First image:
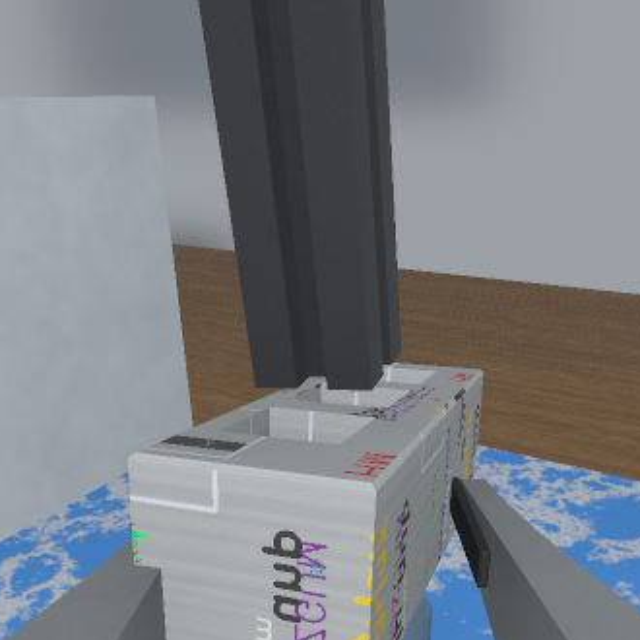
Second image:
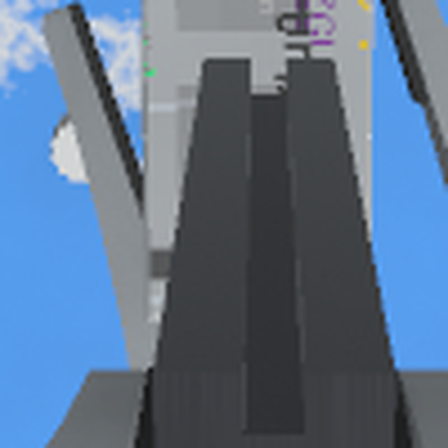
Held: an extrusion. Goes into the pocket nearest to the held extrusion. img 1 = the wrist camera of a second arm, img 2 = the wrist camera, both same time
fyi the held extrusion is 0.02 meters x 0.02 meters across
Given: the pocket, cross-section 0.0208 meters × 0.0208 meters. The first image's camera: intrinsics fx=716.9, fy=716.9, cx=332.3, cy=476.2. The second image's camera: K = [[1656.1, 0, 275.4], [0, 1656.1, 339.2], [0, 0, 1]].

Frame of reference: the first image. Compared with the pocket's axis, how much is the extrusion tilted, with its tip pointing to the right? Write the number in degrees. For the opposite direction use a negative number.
7
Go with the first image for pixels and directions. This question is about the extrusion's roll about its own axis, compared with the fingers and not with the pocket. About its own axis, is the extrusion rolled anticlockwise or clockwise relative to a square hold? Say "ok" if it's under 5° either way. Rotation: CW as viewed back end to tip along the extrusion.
ok
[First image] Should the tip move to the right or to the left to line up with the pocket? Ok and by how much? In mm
Left, 5.0 mm
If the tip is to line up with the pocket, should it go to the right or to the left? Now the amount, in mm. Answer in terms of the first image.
Left, 5.0 mm
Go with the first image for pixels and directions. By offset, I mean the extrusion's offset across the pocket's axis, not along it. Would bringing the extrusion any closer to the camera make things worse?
No
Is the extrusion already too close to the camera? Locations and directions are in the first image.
No
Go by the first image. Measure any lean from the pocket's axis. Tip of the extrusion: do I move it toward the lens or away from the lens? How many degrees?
Toward the lens, 9°
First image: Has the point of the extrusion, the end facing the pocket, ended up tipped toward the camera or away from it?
Away from it
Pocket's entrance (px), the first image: [301, 423]
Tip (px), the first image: [331, 368]
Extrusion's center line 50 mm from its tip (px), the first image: [299, 31]
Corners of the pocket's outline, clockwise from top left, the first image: [218, 430], [269, 406], [375, 417], [339, 444]
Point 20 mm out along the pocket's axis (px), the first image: [302, 304]
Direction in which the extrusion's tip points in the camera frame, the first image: [0.09, 0.89, 0.45]
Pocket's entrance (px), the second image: [242, 150]
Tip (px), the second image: [268, 123]
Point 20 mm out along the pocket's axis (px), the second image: [249, 159]
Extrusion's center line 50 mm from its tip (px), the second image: [270, 217]
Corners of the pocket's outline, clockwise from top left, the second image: [176, 84], [307, 84], [307, 214], [178, 215]
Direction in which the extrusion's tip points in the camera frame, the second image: [-0.01, -0.36, 0.93]
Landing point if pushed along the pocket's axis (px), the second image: [265, 120]
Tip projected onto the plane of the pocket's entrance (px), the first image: [330, 420]
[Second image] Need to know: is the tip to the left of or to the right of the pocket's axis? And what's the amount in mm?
Right, 3.6 mm
